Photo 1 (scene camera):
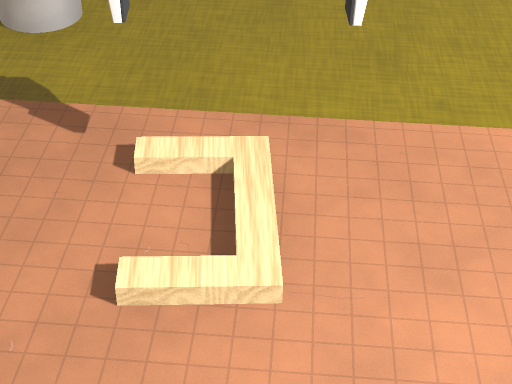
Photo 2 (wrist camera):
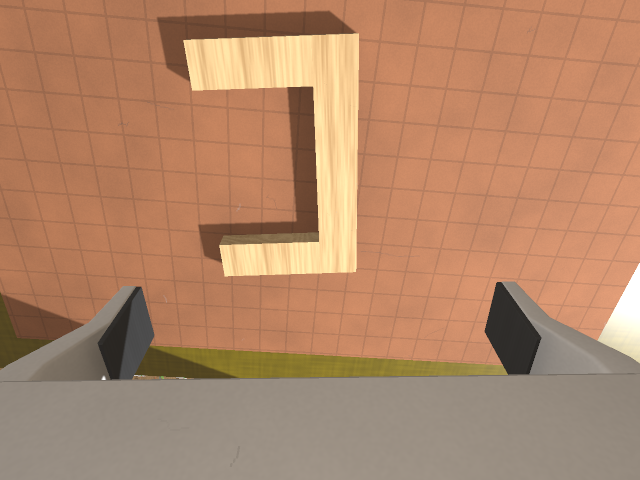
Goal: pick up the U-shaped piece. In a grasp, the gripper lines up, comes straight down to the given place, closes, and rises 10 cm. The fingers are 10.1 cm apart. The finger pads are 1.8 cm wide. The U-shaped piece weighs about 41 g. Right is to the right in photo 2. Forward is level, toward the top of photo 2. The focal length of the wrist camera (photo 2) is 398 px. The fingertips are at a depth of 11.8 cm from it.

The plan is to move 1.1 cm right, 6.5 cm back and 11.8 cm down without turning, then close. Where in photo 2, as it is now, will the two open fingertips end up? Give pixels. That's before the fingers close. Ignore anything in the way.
[256, 275] and [415, 273]

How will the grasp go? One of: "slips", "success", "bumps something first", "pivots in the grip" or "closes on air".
bumps something first

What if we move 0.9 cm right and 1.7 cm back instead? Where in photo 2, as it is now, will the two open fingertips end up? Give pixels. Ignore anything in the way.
[188, 354] and [507, 350]

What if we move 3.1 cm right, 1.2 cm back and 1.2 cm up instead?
[250, 372] and [605, 368]
